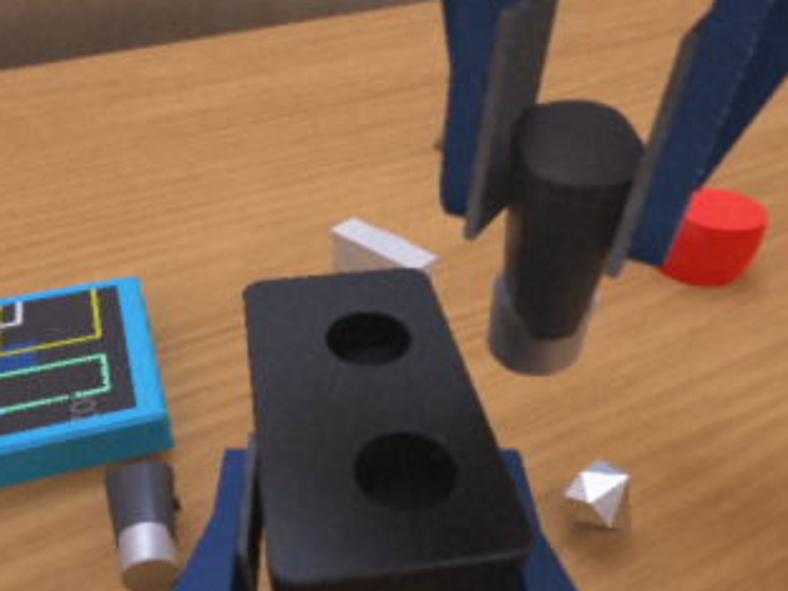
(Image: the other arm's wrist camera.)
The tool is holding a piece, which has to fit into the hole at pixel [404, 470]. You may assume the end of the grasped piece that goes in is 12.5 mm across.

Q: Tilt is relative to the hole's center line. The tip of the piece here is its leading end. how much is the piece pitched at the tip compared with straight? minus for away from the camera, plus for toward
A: -6°
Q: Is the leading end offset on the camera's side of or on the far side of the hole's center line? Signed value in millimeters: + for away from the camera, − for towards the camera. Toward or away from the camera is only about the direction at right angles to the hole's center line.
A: 22
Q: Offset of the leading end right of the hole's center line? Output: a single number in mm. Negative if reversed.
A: 13
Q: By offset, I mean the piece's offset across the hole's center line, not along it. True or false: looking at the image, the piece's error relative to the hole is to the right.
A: True
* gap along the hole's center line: 6 mm
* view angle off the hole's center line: 40°
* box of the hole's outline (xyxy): [353, 432, 456, 512]
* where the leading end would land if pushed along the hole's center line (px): (524, 375)
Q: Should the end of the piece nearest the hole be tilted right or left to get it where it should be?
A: left
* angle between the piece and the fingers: 12°
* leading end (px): (532, 344)
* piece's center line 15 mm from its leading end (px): (553, 251)
